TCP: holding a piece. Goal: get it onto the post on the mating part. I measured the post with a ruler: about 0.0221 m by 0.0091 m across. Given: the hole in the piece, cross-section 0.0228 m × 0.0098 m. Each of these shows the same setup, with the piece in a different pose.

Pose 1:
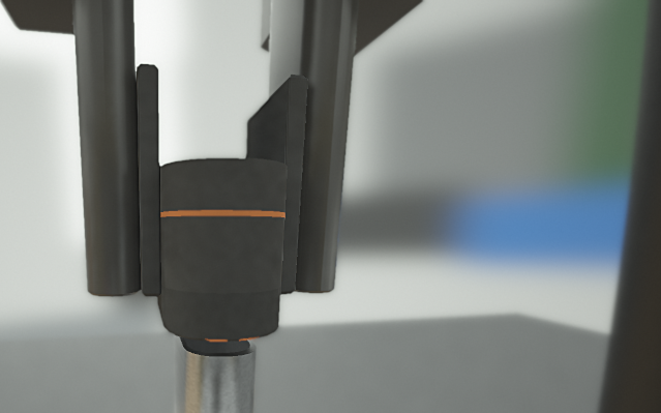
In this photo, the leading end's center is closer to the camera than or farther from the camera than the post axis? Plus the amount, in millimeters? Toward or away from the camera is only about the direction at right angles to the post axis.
0 mm
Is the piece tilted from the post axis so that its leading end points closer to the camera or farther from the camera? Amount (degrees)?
0°
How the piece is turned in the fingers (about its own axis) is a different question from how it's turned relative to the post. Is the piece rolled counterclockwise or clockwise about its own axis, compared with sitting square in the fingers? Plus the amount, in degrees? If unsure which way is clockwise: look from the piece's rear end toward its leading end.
0°
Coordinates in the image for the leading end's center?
(210, 314)
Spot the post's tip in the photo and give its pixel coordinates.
(209, 331)
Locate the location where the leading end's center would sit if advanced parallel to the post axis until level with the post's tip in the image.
(209, 331)

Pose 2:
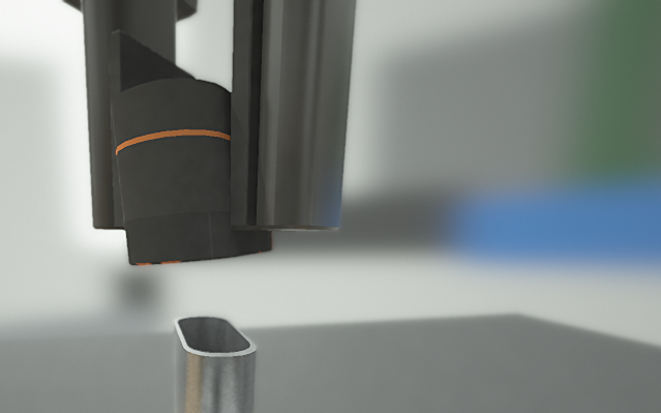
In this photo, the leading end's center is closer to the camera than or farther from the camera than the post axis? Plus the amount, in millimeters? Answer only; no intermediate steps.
2 mm farther
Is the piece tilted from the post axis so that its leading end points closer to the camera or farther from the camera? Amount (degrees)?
2° closer
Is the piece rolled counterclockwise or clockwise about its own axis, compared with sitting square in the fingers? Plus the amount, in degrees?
7° counterclockwise
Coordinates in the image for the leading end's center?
(208, 257)
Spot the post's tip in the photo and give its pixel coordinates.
(209, 331)
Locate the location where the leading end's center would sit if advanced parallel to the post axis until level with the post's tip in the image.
(207, 327)

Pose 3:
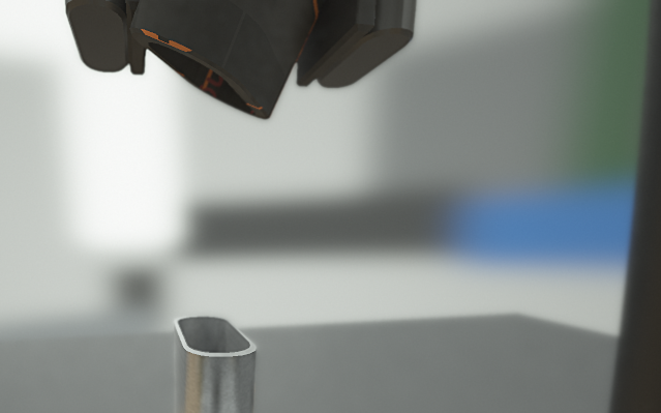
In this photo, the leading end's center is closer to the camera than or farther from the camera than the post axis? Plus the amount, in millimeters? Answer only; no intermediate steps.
2 mm farther
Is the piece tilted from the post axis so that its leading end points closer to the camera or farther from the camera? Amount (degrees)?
11° farther
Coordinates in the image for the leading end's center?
(209, 84)
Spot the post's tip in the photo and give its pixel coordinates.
(209, 331)
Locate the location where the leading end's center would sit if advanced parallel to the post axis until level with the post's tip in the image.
(206, 328)

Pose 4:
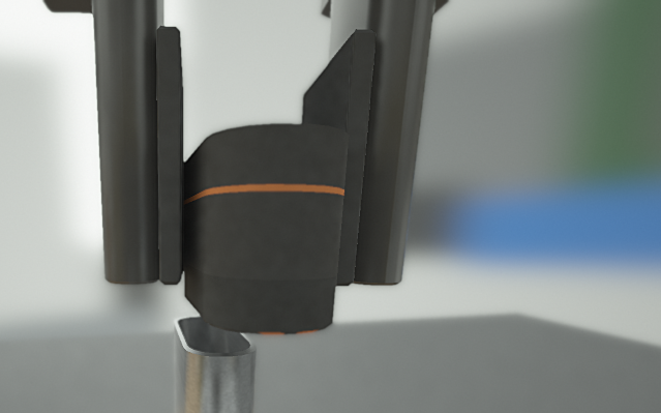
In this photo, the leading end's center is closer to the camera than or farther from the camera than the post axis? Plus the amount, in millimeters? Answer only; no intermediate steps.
4 mm closer
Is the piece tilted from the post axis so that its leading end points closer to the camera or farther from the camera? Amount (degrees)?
0°
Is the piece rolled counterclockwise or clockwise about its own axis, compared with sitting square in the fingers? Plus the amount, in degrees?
10° counterclockwise
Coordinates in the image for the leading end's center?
(246, 307)
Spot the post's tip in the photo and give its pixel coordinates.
(209, 331)
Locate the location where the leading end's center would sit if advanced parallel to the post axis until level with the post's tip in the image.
(245, 340)

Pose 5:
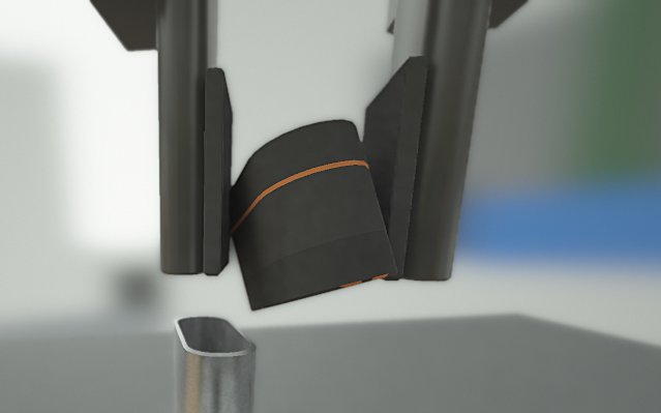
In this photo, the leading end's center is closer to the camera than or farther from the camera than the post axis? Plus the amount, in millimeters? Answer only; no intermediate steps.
4 mm farther
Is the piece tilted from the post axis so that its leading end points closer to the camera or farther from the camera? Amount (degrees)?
12° closer
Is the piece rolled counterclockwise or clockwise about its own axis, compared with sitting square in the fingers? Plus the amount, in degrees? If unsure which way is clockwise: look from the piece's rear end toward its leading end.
17° counterclockwise
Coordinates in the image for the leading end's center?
(312, 296)
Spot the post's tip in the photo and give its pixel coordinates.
(209, 331)
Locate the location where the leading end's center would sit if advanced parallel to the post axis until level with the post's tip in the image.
(310, 329)

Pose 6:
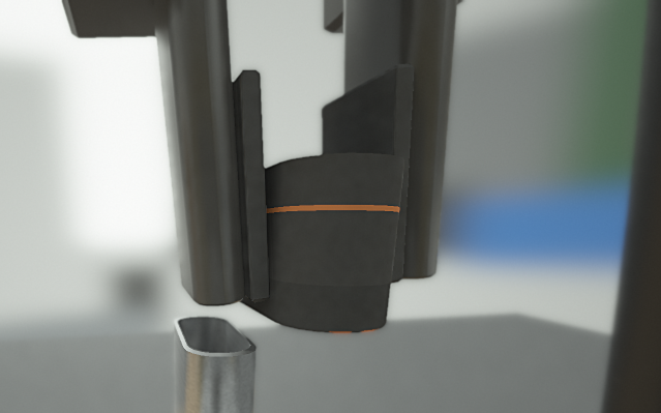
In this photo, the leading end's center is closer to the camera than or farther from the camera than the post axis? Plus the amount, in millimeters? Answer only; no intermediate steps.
3 mm farther
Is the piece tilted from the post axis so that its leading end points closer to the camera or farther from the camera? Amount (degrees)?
0°
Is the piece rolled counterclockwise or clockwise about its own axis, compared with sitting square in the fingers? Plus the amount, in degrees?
2° counterclockwise
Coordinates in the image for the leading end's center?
(298, 309)
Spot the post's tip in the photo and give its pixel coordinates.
(209, 331)
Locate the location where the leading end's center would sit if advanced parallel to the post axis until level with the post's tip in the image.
(297, 330)

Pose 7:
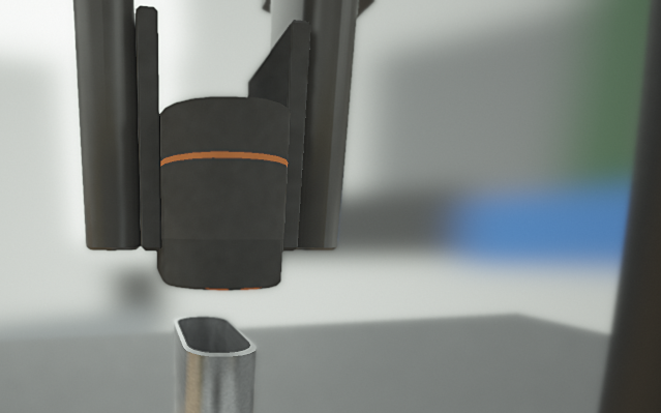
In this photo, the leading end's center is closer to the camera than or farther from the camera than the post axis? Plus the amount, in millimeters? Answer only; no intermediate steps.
0 mm
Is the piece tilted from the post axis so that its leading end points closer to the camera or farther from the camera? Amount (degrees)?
0°
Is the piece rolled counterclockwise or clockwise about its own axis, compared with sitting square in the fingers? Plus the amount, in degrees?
0°
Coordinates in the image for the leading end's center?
(210, 276)
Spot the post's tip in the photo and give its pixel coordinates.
(209, 331)
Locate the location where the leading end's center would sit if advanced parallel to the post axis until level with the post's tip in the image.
(209, 331)

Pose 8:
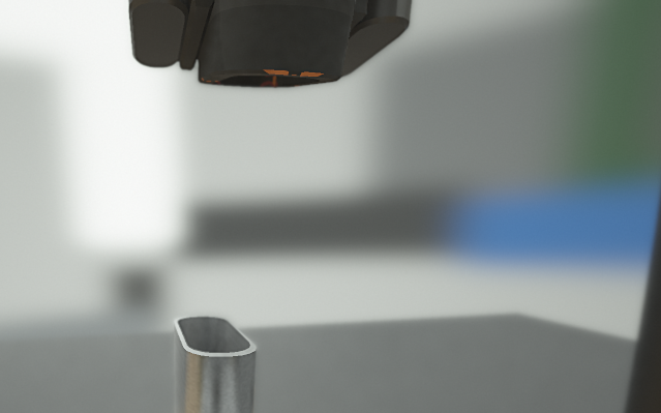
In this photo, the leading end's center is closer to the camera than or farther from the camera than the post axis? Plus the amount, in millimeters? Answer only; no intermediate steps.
2 mm farther
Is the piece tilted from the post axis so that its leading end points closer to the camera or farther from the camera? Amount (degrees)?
16° farther
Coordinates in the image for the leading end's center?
(258, 82)
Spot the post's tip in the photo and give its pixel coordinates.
(209, 331)
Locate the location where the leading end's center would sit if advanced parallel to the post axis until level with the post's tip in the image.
(249, 329)
